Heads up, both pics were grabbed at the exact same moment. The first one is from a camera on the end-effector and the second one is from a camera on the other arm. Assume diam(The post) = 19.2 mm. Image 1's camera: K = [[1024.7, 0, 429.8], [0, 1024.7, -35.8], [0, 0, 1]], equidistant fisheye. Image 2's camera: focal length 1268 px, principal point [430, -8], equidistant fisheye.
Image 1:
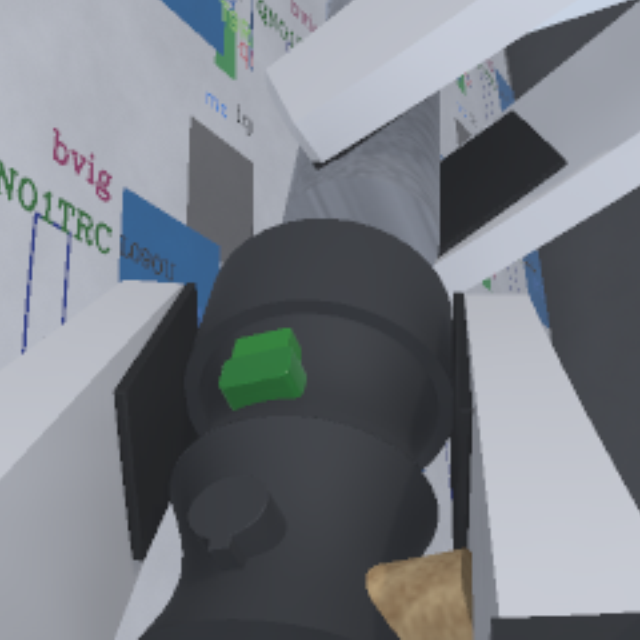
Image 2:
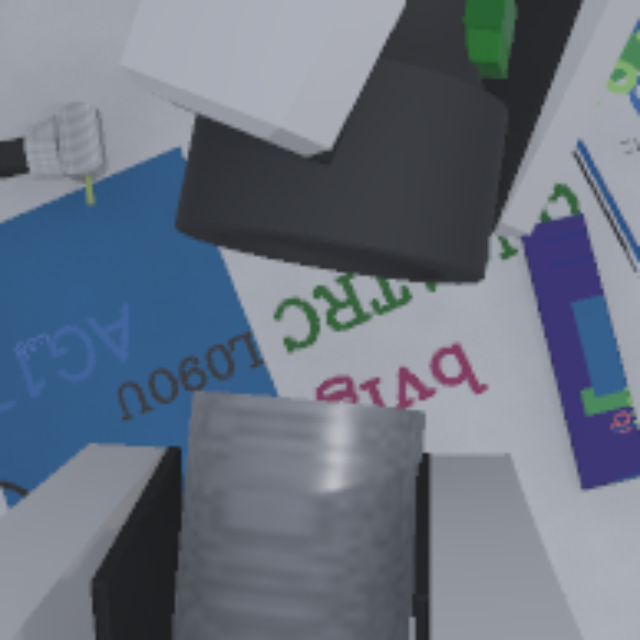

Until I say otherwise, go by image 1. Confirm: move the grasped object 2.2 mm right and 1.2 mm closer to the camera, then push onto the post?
No. Swing the grasped object's rear end 6° farther from the camera, pivoting on its leading end. Then make that move, and push it straight on.

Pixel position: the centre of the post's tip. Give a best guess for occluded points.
[359, 242]

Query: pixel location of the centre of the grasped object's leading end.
[330, 319]

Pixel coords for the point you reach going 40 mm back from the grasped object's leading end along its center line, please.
[289, 605]

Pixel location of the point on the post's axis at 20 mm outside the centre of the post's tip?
[346, 359]

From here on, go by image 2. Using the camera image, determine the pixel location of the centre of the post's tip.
[309, 403]

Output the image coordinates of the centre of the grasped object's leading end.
[328, 258]

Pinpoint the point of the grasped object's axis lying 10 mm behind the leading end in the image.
[347, 146]

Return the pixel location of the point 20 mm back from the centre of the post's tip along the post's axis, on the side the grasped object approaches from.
[329, 170]

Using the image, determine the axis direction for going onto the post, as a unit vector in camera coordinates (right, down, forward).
[-0.07, 0.93, -0.35]

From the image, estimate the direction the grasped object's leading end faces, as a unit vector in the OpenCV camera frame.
[-0.15, 0.94, -0.30]

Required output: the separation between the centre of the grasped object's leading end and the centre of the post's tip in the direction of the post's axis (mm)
12.8 mm

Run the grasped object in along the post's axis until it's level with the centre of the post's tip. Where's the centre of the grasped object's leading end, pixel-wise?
[315, 404]

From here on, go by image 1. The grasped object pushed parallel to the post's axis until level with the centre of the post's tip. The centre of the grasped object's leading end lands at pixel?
[340, 248]
